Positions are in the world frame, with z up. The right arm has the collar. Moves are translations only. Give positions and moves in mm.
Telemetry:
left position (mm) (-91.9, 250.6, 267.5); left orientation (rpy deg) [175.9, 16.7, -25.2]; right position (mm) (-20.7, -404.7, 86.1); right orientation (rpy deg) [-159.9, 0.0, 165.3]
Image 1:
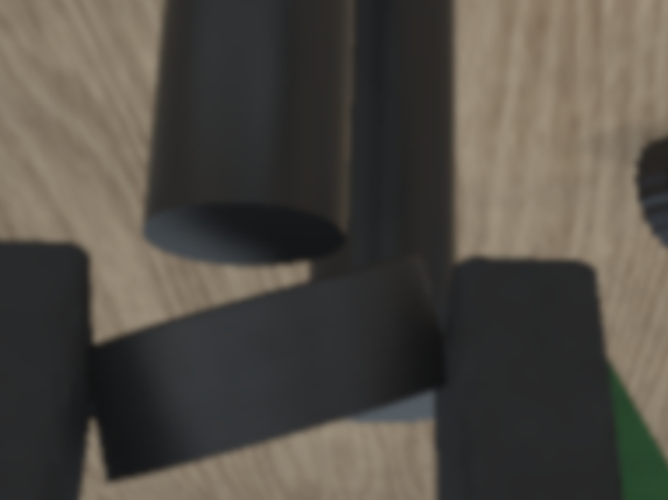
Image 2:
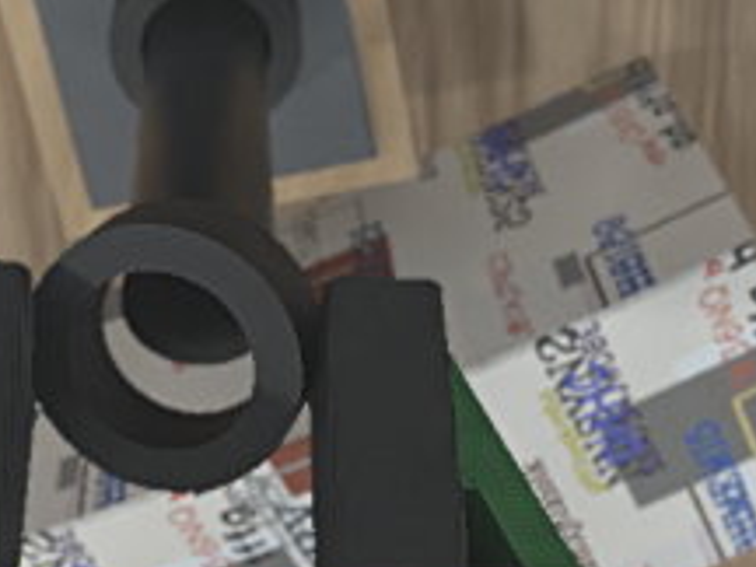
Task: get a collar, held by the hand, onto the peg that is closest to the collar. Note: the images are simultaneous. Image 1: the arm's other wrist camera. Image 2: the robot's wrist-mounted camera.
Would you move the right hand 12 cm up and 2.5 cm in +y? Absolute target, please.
(-20.7, -379.7, 206.1)

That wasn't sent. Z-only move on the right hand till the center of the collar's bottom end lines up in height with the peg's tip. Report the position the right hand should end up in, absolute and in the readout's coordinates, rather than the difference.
(-20.7, -404.7, 82.4)
